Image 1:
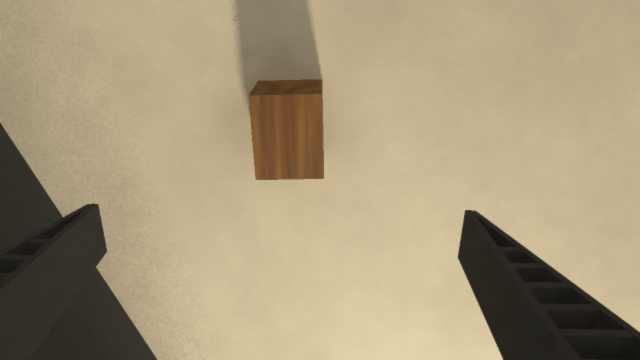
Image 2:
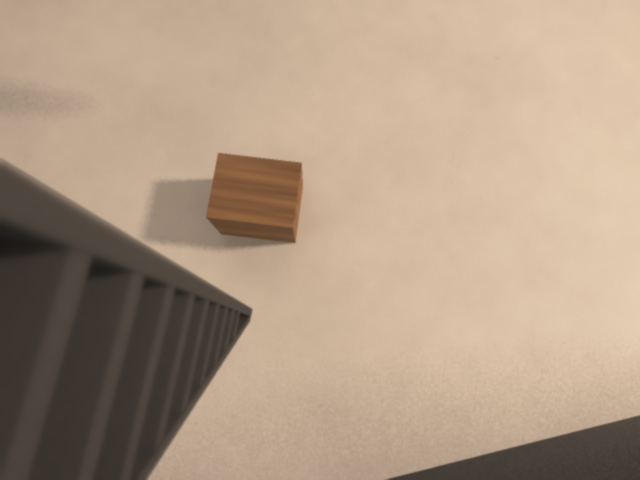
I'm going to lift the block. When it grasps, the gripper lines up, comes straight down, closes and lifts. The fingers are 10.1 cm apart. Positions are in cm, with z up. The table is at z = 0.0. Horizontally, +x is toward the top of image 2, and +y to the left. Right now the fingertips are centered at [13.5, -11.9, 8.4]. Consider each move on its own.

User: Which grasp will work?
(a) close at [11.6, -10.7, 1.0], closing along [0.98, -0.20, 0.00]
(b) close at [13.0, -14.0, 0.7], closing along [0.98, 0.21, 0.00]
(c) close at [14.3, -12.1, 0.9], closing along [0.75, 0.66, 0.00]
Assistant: (a)

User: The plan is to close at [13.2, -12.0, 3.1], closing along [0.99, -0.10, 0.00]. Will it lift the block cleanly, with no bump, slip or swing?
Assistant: No.

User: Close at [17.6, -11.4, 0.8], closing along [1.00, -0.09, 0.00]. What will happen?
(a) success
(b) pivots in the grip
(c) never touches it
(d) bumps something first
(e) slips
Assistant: d

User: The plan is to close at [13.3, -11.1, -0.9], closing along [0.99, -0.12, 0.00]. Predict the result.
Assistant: A finger hits the table on the way in.
